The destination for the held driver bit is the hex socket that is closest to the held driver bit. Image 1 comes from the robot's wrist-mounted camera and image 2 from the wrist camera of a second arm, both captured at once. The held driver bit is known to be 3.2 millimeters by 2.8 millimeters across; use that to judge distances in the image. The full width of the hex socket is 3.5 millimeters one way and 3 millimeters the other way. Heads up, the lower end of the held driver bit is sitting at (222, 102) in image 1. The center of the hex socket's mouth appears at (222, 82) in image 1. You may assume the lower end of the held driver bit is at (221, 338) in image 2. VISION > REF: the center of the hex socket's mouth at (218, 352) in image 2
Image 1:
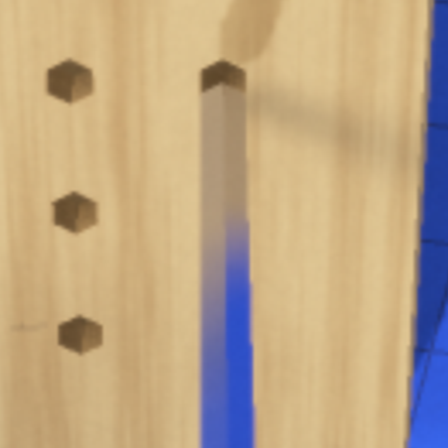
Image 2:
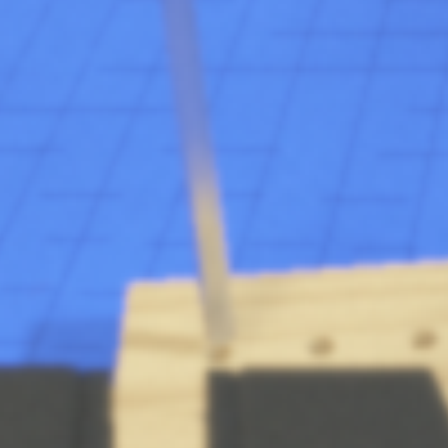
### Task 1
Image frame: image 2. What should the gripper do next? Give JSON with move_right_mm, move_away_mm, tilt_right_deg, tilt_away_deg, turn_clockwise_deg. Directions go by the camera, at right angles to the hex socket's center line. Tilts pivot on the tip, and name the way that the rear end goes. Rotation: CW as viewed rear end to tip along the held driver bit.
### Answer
{"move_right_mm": -0.4, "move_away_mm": 0.0, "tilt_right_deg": -1, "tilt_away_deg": -1, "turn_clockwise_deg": 0}

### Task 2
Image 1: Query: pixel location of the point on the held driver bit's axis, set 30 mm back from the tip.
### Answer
(227, 417)

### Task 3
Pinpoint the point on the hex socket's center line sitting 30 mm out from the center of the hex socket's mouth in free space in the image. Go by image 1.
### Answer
(219, 383)

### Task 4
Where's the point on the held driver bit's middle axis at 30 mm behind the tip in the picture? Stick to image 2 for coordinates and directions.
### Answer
(187, 78)

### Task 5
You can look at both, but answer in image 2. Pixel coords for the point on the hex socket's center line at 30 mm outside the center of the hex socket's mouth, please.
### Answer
(181, 97)

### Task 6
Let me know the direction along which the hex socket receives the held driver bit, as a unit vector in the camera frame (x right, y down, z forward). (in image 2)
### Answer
[0.13, 0.89, 0.43]

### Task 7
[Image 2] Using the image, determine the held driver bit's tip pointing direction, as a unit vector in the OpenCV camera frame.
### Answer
[0.12, 0.90, 0.42]

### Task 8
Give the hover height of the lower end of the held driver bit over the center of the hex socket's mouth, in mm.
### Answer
1.8 mm

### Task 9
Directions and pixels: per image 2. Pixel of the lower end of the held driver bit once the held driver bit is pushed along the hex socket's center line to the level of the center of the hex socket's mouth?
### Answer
(223, 352)

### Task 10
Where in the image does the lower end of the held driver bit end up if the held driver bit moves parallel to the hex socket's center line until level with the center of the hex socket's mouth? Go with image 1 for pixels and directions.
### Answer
(223, 88)

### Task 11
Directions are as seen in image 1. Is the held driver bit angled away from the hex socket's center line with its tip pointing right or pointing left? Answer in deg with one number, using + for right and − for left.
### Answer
-1

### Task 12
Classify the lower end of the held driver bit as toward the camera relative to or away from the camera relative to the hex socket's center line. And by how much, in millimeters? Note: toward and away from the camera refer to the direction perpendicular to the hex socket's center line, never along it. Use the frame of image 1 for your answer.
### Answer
Away, 0.4 mm

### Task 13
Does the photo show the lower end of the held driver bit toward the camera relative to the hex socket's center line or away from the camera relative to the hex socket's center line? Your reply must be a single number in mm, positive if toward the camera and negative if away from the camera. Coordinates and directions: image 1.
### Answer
-0.4
